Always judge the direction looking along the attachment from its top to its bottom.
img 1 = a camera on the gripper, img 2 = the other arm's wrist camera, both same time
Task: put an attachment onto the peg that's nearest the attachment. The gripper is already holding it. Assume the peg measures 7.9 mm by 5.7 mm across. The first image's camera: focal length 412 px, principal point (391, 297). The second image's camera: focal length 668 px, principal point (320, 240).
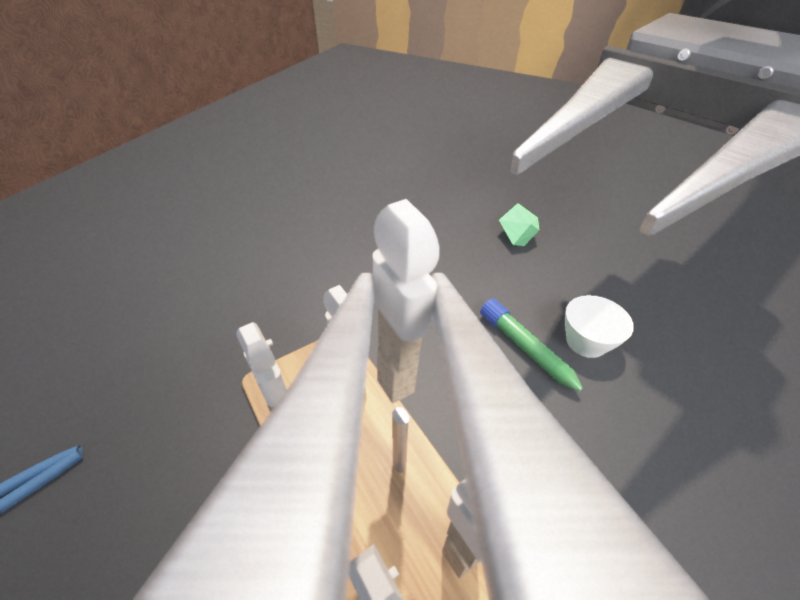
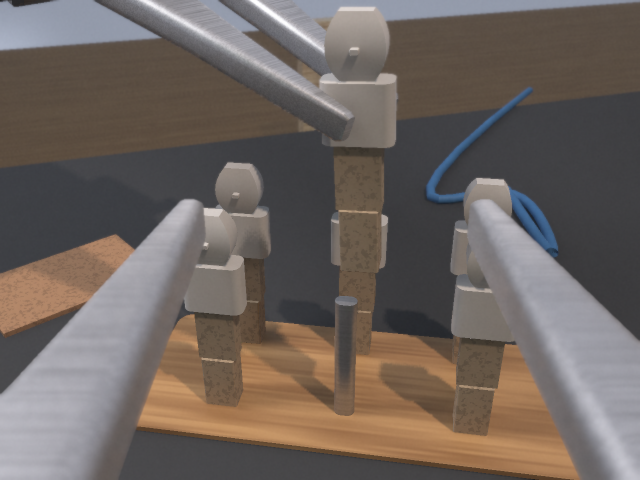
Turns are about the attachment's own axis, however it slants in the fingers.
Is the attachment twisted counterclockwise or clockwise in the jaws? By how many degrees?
30.8° counterclockwise
